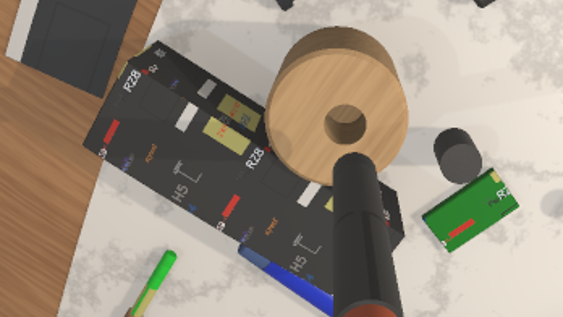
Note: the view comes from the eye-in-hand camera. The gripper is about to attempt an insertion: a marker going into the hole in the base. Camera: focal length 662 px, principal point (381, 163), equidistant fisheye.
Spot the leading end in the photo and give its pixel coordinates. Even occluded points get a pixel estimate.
(354, 172)
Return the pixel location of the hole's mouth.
(345, 124)
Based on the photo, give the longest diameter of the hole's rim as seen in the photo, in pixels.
43
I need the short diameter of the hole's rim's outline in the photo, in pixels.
40
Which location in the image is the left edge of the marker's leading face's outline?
(335, 172)
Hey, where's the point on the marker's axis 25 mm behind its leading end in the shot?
(356, 200)
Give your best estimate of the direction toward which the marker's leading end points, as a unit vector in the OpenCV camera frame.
[-0.07, -0.32, 0.94]
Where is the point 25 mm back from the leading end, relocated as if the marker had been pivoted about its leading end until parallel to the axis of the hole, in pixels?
(355, 202)
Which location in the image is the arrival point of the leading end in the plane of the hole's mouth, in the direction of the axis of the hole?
(353, 149)
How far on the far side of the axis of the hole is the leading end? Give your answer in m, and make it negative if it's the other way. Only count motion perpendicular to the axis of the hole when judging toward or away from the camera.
+0.0097
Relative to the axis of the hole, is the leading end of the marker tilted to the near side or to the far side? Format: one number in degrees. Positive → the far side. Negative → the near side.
+2
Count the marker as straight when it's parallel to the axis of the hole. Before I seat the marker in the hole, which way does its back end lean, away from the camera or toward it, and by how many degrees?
Toward the camera, by 2 degrees.
